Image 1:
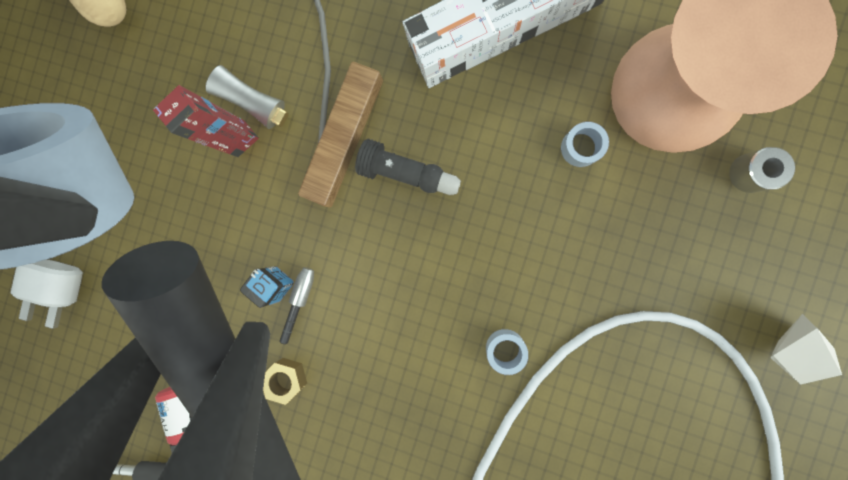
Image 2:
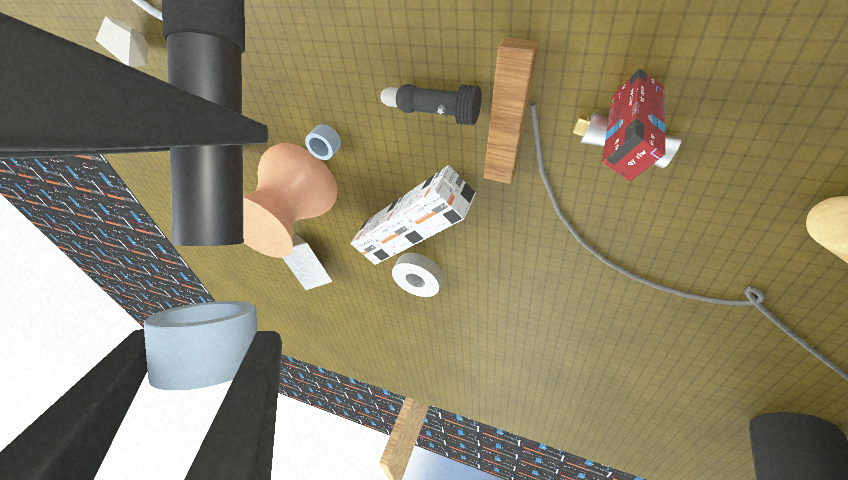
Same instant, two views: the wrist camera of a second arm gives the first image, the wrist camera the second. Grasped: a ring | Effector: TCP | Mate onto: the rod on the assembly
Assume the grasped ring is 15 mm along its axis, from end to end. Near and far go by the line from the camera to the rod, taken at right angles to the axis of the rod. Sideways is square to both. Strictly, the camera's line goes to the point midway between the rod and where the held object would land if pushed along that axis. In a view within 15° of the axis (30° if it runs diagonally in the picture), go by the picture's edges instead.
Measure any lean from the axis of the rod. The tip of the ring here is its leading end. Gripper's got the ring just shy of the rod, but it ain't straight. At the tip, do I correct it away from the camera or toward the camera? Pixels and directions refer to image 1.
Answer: Away

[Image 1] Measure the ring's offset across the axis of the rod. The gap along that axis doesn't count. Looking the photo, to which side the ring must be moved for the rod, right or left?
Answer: Right
